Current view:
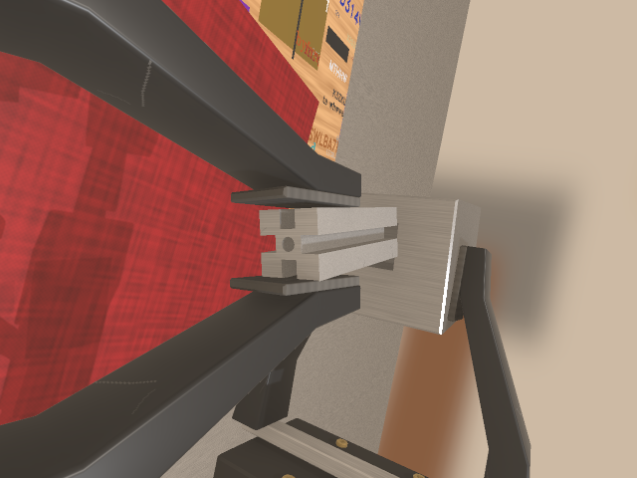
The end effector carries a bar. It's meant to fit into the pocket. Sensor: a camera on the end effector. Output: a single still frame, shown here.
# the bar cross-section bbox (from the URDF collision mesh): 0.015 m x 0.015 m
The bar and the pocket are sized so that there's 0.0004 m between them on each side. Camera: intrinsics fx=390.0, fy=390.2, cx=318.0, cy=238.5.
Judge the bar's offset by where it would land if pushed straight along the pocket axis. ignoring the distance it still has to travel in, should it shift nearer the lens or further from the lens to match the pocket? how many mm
further from the lens, 3.9 mm
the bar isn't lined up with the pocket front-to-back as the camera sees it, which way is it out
forward, toward the camera
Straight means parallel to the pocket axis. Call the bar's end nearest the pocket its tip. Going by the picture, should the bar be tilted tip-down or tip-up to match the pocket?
tip-down
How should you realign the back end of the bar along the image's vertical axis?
Tilt it up
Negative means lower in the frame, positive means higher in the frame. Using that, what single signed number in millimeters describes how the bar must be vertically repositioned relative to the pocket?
-3.8 mm
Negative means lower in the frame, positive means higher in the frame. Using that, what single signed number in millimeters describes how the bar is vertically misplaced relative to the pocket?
+3.8 mm
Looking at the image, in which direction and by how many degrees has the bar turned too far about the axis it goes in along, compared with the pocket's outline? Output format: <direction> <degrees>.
counterclockwise 7
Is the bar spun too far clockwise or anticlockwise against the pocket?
anticlockwise
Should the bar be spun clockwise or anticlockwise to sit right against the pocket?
clockwise
